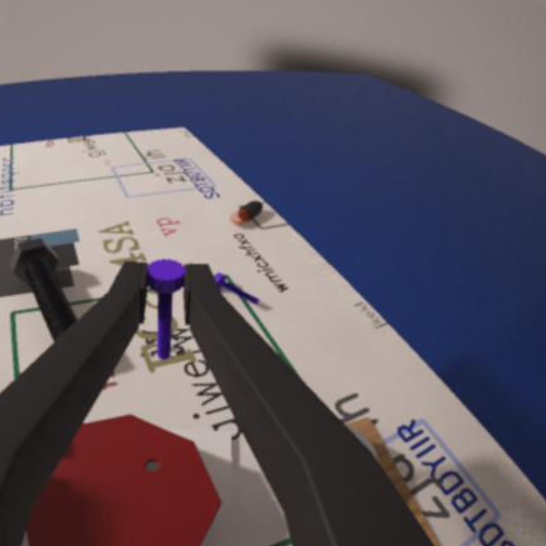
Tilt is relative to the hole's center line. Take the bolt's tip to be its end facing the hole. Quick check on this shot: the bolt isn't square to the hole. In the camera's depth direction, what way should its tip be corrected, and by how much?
Away from the camera, 3°
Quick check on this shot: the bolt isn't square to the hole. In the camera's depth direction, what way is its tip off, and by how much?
Toward the camera, 3°
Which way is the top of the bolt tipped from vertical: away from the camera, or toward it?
away
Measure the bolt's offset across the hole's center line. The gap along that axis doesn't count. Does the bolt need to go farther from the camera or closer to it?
Closer to the camera, by 13.7 mm.
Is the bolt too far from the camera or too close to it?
Too far from the camera, by 13.7 mm.
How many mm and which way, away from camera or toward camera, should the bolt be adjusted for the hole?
13.7 mm toward the camera.
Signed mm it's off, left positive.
-3.8 mm
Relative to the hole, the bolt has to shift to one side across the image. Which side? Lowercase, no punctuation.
left
